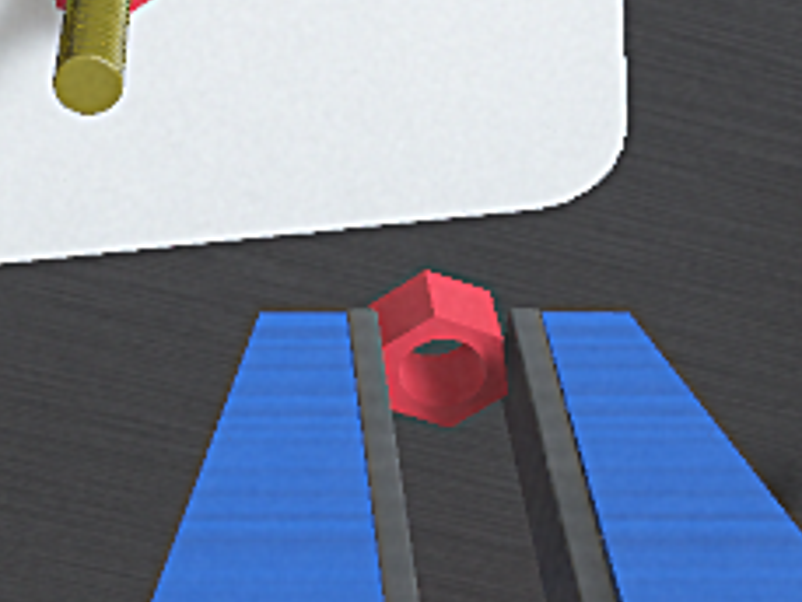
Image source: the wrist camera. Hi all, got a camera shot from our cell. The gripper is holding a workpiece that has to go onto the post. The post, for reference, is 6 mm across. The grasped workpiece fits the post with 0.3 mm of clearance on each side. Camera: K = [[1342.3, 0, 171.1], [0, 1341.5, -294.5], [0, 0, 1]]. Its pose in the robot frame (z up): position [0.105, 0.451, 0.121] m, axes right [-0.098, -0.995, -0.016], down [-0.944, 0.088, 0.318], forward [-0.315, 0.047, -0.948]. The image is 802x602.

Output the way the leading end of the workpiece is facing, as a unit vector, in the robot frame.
[0.00, -0.01, -1.00]
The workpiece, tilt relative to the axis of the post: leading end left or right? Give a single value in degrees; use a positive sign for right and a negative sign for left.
1
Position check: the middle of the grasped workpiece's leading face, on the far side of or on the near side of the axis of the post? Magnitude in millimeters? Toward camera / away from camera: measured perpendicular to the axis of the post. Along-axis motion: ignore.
19 mm to the far side
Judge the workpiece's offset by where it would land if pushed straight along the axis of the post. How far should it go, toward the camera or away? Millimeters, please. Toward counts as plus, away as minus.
+19 mm
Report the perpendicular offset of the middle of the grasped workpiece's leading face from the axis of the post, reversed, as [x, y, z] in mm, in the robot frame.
[19.6, 26.3, 0.0]
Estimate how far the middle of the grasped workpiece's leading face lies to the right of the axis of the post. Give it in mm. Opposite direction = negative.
27
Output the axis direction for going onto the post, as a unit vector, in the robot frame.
[0.00, 0.00, -1.00]
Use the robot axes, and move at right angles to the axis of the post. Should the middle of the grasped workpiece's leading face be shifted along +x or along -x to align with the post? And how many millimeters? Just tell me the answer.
20 mm +x
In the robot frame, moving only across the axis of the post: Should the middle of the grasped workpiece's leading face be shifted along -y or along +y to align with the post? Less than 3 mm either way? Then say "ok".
+y
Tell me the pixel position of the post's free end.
x=87, y=86
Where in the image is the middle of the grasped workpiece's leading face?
x=432, y=323
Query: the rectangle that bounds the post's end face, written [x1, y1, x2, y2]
[52, 56, 122, 116]
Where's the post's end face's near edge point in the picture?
x=84, y=56
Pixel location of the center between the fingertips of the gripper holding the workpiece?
x=437, y=342
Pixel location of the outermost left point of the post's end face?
x=52, y=88
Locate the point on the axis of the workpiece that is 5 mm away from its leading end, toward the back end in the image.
x=442, y=371
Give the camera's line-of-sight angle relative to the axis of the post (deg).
35
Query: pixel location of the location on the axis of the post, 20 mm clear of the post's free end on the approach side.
x=65, y=258
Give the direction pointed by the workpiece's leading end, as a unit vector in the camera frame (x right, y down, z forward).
[0.03, -0.32, 0.95]
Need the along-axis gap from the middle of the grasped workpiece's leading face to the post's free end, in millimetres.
7
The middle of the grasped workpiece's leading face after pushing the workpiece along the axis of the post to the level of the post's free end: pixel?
x=417, y=258
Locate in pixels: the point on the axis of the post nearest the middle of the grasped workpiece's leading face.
x=80, y=143
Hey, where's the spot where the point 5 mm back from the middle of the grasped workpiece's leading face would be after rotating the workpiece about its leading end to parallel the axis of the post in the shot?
x=443, y=371
